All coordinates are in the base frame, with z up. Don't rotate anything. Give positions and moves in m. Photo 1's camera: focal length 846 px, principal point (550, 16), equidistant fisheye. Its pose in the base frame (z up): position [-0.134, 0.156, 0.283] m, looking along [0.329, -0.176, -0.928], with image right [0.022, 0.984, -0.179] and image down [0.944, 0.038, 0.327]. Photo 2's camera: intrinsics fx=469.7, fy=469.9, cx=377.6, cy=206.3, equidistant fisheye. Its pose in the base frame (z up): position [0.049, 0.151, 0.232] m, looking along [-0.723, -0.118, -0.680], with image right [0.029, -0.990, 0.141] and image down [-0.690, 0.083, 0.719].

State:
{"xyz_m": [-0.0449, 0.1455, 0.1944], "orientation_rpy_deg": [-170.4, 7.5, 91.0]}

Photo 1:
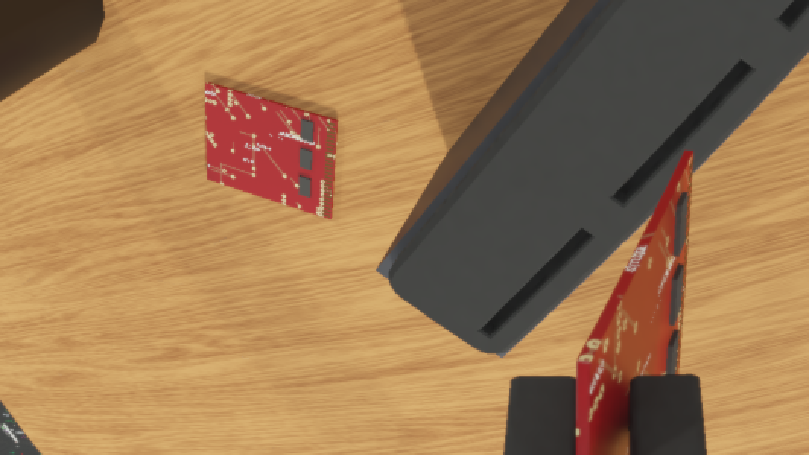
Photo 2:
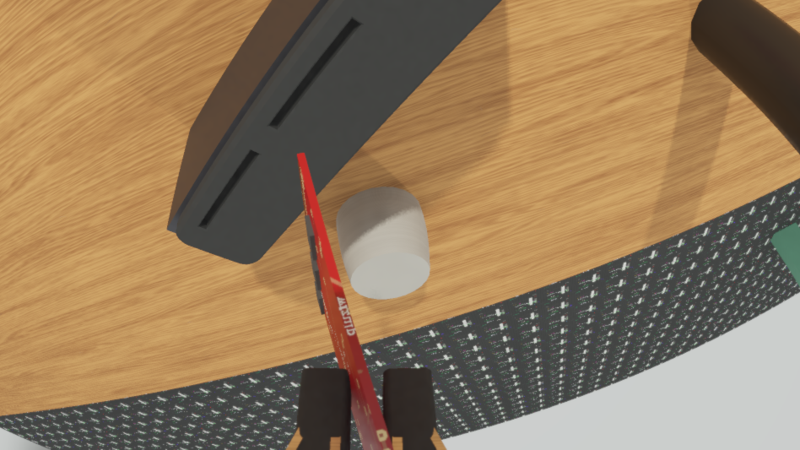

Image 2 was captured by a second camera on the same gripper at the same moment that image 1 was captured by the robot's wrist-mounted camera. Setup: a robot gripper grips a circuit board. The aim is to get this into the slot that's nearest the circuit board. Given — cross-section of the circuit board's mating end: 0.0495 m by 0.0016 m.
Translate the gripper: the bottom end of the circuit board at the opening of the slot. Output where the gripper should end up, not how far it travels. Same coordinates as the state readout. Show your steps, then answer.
Now at [-0.0449, 0.1455, 0.1944]
Move by [0.0042, -0.0031, -0.0632]
x: -0.0449 + 0.0042 = -0.0407
y: 0.1455 - 0.0031 = 0.1424
z: 0.1944 - 0.0632 = 0.1312
Answer: [-0.0407, 0.1424, 0.1312]
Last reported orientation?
[-170.4, 7.5, 91.0]
